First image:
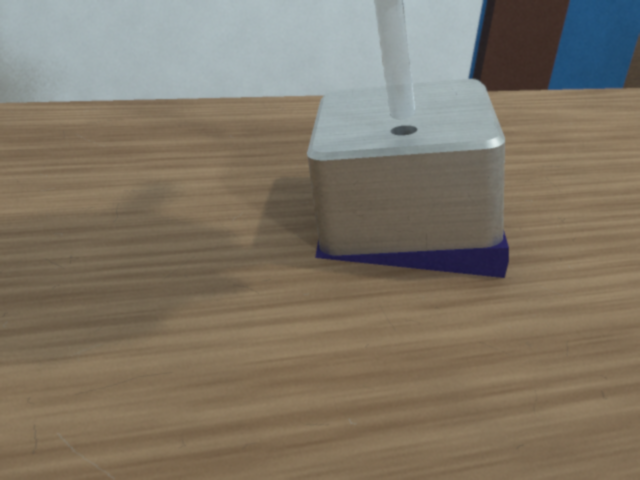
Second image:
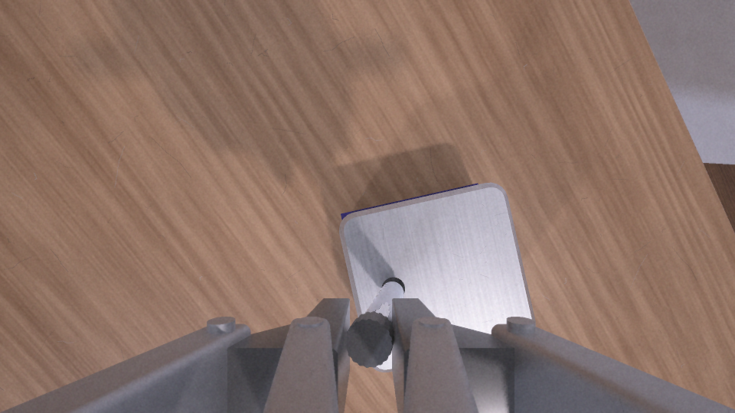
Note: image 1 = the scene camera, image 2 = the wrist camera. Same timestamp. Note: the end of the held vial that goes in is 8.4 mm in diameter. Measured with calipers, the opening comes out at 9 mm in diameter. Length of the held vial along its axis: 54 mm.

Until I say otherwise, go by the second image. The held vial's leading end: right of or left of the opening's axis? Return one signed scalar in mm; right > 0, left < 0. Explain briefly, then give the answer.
Leading end at [392, 292], opening at [393, 289]
Gap along the axis ≈ 5.9 mm
Pushed straight in, it lands at [391, 288]
Its miss has a component of 1.8 px left
Scale that way ≈ 2.64 px/mm
Offset = 1.8 / 2.64 = 0.7 mm
Answer: -0.7

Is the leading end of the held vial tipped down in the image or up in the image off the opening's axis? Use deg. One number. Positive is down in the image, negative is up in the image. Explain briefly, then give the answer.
Leading end at [392, 292]
50 mm back along its center line: [371, 337]
If it were straight, that would be at [405, 343]
The difference has a component of 5.4 px up in the image
At about 4.43 px/mm, that's 5.4 / 4.43 = 1.2 mm
Its back end leans asin(1.2 / 50) = 1° that way, so its leading end points down in the image
Answer: 1

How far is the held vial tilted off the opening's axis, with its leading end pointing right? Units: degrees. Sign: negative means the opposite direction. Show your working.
Leading end at [392, 292]
50 mm back along its center line: [371, 337]
If it were straight, that would be at [405, 343]
The difference has a component of 34.6 px left
At about 4.44 px/mm, that's 34.6 / 4.44 = 7.8 mm
Its back end leans asin(7.8 / 50) = 9° that way, so its leading end points right
Answer: 9
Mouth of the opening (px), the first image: [403, 130]
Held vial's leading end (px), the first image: [402, 113]
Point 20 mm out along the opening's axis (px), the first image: [400, 70]
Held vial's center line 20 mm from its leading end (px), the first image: [395, 56]
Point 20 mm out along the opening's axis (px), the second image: [397, 302]
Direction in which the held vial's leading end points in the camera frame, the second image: [0.16, 0.02, 0.99]
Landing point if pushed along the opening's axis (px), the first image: [403, 131]

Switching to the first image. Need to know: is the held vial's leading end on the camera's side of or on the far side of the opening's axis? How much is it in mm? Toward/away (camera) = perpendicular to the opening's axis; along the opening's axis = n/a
0.6 mm to the camera's side

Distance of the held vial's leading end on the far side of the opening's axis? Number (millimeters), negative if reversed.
-0.6
